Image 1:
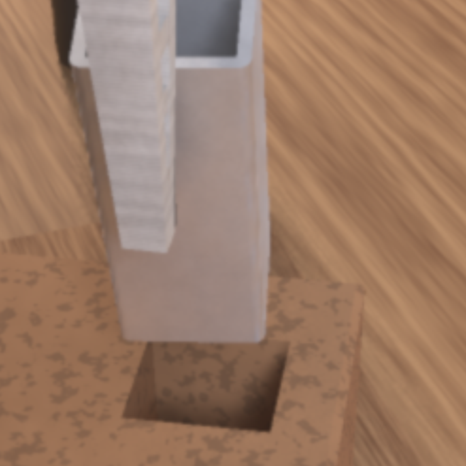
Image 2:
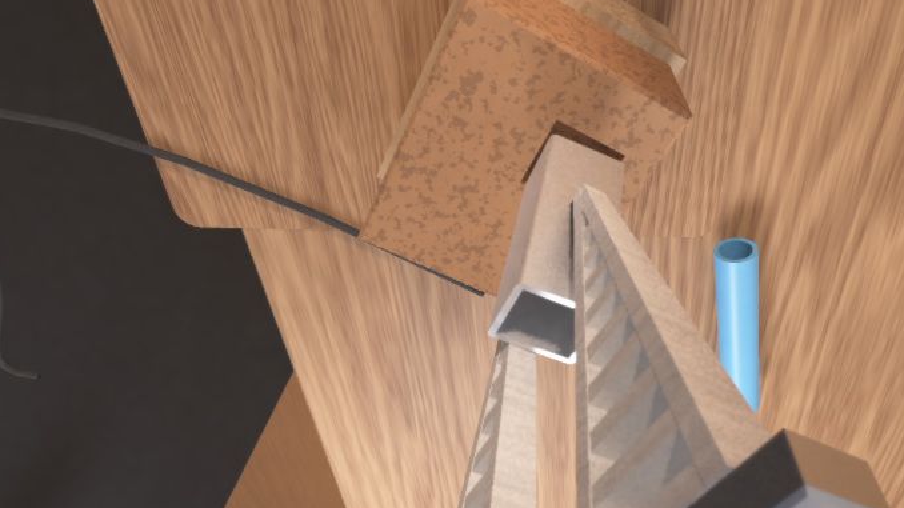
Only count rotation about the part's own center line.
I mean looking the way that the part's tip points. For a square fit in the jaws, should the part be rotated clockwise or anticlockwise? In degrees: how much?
clockwise, 5°
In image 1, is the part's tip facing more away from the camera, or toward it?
away
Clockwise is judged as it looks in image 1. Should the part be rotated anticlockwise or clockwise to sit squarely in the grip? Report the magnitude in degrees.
clockwise, 5°
